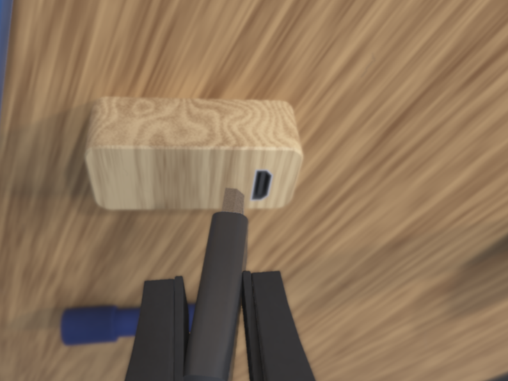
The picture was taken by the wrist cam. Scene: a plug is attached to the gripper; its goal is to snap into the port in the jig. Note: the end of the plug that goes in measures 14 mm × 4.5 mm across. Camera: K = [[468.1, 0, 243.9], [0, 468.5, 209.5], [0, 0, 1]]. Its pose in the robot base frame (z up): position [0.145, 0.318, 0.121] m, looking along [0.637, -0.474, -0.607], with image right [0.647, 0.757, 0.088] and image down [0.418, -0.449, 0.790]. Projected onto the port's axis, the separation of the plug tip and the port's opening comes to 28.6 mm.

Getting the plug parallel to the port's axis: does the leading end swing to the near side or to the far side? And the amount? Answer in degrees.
1 degree to the near side
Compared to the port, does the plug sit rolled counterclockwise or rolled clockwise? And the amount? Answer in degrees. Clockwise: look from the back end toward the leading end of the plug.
5 degrees counterclockwise
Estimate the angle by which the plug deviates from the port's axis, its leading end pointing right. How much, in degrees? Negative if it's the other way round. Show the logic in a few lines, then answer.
Leading end at [235, 206]
30 mm back along its center line: [218, 320]
If it were straight, that would be at [246, 321]
The difference has a component of 28.0 px left
At about 4.87 px/mm, that's 28.0 / 4.87 = 5.7 mm
Its back end leans asin(5.7 / 30) = 11° that way, so its leading end points right
So: 11
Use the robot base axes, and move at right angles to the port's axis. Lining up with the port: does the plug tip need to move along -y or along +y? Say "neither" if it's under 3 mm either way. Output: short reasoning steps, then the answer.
Move right ≈ 8.1 mm, along [0.58, 0.81, 0.00]
Move to the far side ≈ 27.4 mm, along [0.81, -0.58, 0.00]
y: 8.1 × 0.81 + 27.4 × -0.58 = -9.3 mm
So: -y
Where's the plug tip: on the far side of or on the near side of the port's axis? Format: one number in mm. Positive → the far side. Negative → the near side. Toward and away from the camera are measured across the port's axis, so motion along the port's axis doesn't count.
-27.4
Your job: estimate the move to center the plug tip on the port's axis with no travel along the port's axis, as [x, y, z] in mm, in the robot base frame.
[27.0, -9.3, 0.0]
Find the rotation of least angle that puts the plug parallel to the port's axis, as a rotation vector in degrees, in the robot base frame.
[-8, 7, 0]
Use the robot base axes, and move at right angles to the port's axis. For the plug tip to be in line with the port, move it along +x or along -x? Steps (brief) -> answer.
Move right ≈ 8.1 mm, along [0.58, 0.81, 0.00]
Move to the far side ≈ 27.4 mm, along [0.81, -0.58, 0.00]
x: 8.1 × 0.58 + 27.4 × 0.81 = 26.9 mm
So: +x
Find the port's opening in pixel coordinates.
[261, 185]
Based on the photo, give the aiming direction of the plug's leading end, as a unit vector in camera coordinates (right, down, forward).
[0.11, -0.79, 0.61]
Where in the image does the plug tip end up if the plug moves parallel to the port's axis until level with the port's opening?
[227, 126]
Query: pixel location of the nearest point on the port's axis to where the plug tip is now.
[272, 260]
